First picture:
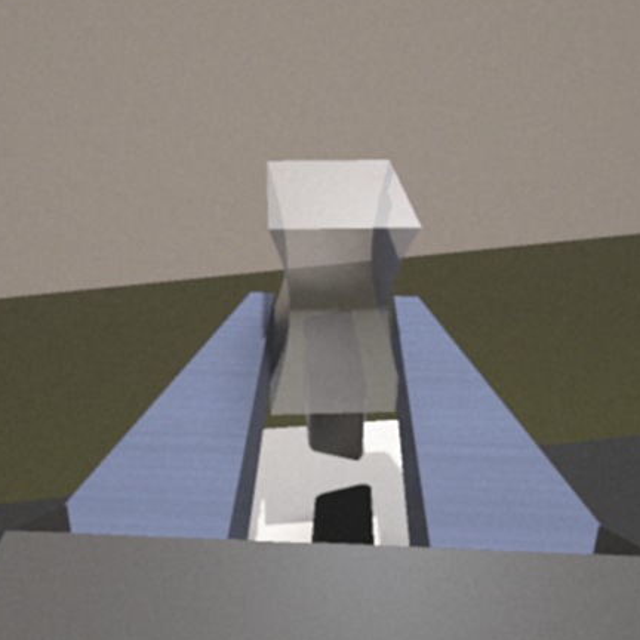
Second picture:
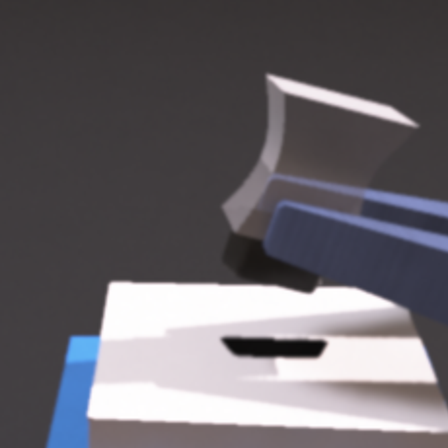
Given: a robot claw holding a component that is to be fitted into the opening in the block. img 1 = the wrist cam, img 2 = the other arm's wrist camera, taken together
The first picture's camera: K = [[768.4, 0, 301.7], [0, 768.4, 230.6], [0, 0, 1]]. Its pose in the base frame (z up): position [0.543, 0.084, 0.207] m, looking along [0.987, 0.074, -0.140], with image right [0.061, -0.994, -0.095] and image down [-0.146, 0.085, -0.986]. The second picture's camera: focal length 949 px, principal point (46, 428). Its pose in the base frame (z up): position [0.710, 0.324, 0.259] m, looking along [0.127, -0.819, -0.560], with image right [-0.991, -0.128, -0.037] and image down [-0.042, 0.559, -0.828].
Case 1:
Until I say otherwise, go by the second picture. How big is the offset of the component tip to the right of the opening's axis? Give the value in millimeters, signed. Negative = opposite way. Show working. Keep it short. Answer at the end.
Tip at (271, 280), opening at (274, 347)
Gap along the axis ≈ 20.2 mm
Pushed straight in, it lands at (264, 348)
Its miss has a component of 10.2 px left
Scale that way ≈ 3.77 px/mm
Offset = 10.2 / 3.77 = 2.7 mm
Answer: -2.7

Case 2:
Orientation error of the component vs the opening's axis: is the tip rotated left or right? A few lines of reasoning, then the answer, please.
Tip at (271, 280)
30 mm back along its center line: (314, 168)
If it were straight, that would be at (283, 167)
The difference has a component of 30.8 px right
At about 4.22 px/mm, that's 30.8 / 4.22 = 7.3 mm
Its top leans asin(7.3 / 30) = 14° that way, so its tip points left
Answer: left

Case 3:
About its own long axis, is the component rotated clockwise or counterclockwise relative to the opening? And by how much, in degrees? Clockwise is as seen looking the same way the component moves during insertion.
counterclockwise, 5°

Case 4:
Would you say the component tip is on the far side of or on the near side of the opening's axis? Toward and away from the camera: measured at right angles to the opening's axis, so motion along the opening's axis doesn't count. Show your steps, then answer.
The second picture: tip at (271, 280), opening at (274, 347)
The first picture: tip at (330, 416), opening at (342, 520)
Let g be the gap along the axis, d the offset away from the second picture's camera, and s the offset to the right in the second picture
s ≈ -2.7 mm
In the second picture it looks 17.2 mm out along the axis: 0.88 g + 0.48 d = 17.2
In the first picture it looks -0.5 mm across the axis (right is positive): 0.99 d - 0.17 s = -0.5
Solving: g = 20.1 mm, d = -1.0 mm
Answer: near side

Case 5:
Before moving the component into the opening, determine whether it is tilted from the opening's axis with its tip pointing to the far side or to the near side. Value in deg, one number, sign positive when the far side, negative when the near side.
-8
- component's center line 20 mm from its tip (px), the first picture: (332, 326)
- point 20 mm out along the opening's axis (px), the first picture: (333, 422)
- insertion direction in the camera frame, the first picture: [0.10, 0.99, 0.14]
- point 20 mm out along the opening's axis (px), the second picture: (282, 280)
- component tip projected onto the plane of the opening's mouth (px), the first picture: (339, 513)

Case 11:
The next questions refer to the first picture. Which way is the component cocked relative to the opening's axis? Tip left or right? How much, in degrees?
left, 6°

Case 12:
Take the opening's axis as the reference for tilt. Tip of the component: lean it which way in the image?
Right

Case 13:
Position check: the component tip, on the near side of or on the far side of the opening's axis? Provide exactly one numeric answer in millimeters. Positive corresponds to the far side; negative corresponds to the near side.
2.8

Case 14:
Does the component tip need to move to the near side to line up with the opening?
yes
